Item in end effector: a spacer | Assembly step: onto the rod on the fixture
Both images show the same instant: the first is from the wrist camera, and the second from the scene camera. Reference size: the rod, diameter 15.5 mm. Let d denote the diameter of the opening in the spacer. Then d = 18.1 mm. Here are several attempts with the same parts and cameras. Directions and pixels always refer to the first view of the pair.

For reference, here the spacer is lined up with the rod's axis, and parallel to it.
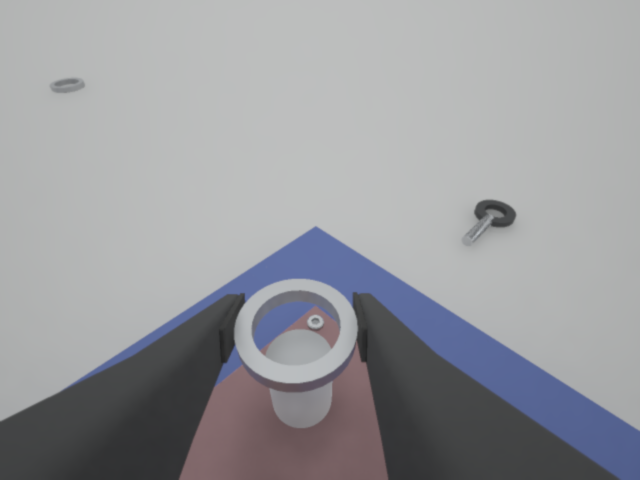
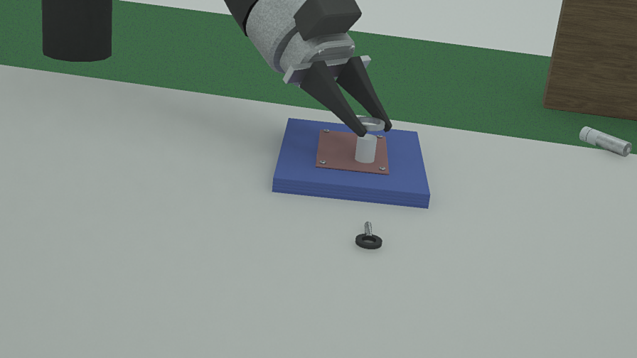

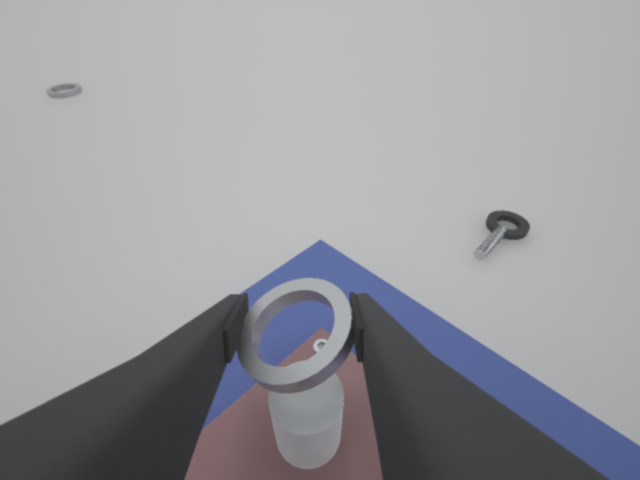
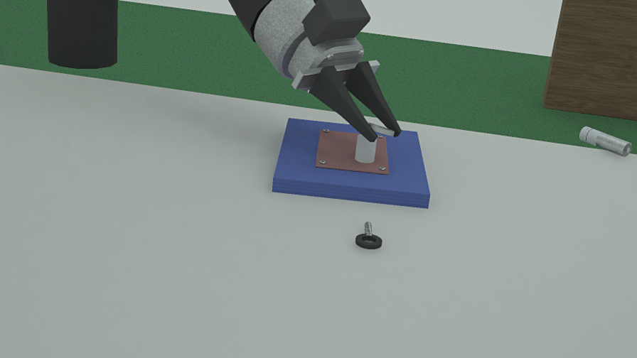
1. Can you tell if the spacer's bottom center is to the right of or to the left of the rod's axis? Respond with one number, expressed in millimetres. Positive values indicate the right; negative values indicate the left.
-0.6
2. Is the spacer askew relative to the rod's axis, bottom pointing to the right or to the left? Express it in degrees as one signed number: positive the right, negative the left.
18
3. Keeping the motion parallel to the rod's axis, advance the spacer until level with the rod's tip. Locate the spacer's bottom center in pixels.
(300, 354)

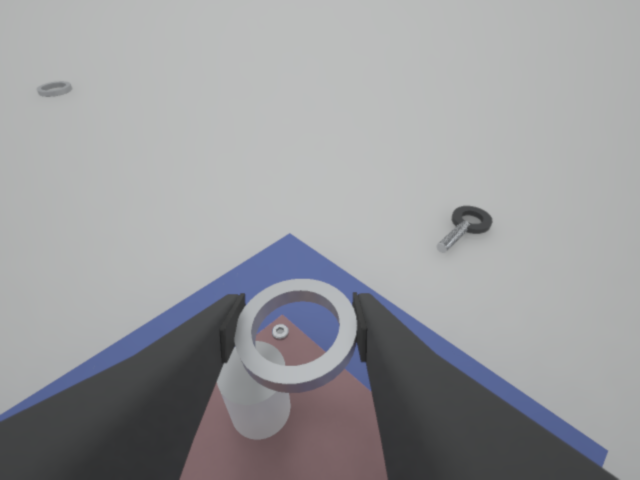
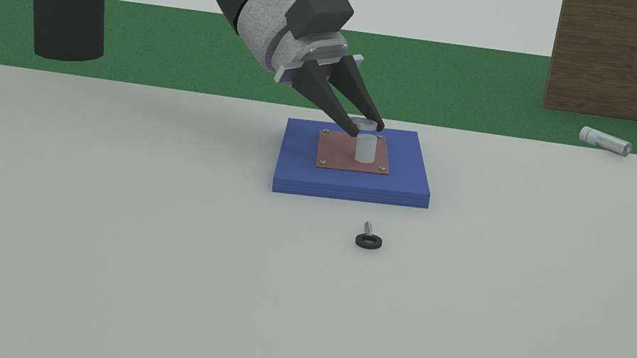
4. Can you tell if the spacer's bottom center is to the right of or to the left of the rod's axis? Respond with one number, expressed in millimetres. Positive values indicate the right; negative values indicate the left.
11.1
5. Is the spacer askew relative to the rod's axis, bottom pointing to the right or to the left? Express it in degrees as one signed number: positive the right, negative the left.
5
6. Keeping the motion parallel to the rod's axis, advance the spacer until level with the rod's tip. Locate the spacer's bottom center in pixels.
(300, 363)

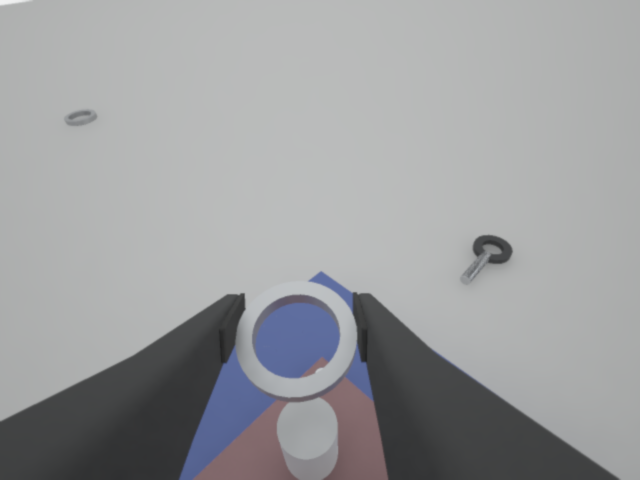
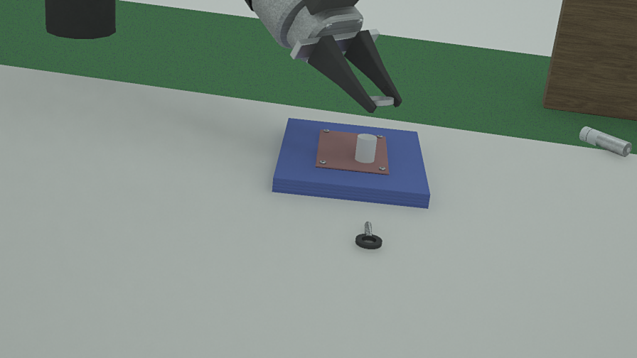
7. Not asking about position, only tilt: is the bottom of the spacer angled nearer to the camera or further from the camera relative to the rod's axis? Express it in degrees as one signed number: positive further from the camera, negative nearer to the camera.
9
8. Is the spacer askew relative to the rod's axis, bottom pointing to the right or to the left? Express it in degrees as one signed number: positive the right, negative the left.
2
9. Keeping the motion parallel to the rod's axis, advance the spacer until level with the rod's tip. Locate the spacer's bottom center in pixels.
(306, 401)

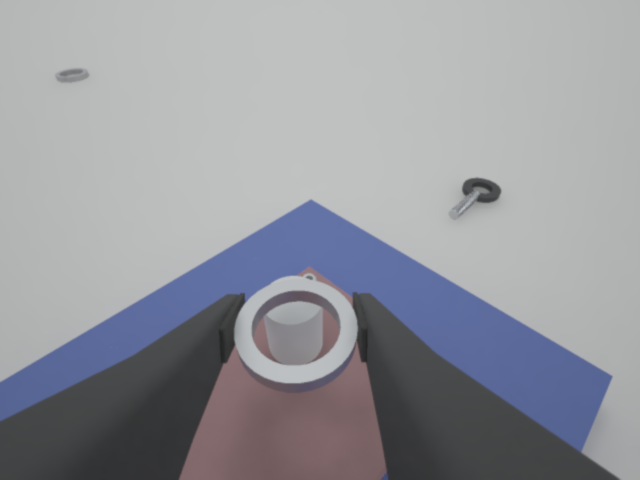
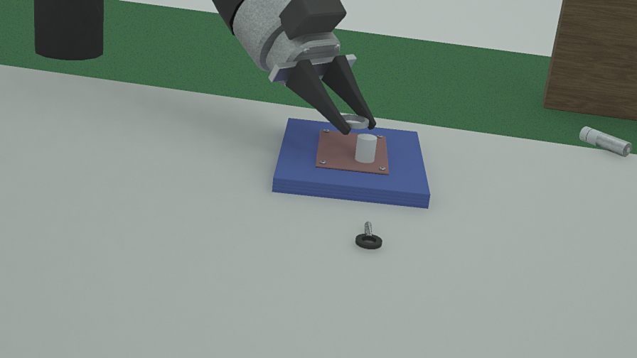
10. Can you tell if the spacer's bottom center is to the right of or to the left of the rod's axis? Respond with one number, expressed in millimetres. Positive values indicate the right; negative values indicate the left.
0.4
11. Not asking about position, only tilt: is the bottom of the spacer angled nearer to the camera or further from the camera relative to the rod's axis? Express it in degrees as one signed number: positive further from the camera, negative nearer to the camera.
0
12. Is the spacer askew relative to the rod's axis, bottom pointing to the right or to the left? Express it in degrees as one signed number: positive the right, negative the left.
0
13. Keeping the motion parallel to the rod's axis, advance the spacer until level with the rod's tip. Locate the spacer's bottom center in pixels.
(298, 352)
